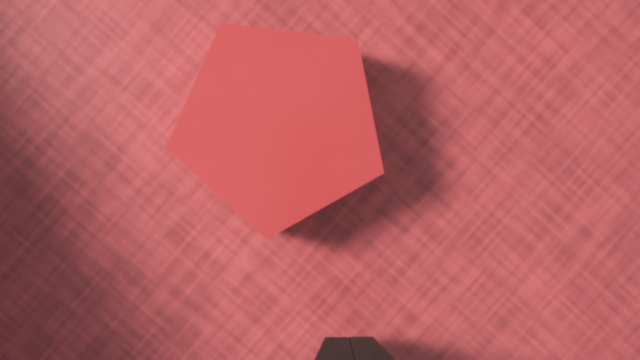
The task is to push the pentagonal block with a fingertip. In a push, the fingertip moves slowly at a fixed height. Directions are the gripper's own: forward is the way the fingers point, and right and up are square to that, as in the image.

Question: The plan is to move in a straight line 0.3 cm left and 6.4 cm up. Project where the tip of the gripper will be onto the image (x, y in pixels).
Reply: [337, 108]

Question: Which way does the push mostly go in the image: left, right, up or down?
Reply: up

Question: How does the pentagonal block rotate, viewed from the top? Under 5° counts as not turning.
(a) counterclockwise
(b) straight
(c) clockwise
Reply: a
